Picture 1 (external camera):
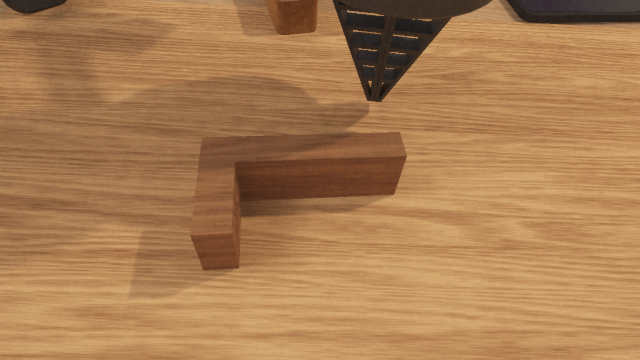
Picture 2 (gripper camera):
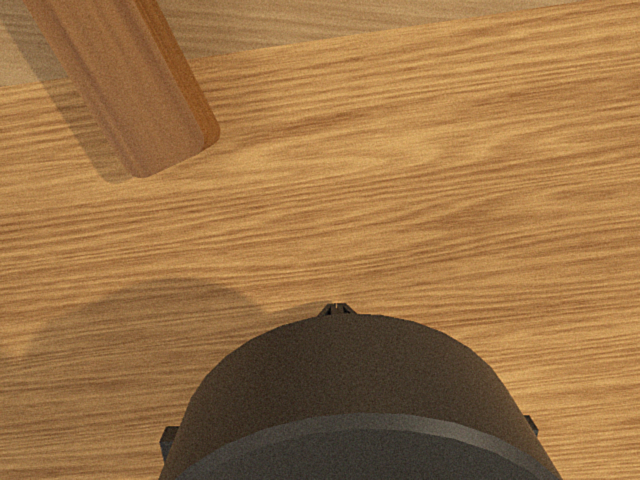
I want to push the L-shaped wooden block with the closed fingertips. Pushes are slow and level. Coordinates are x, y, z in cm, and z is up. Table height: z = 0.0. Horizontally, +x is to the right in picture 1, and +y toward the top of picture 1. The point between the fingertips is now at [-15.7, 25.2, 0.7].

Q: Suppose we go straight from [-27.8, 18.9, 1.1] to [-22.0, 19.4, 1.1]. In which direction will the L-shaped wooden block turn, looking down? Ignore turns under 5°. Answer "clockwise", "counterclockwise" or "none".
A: clockwise
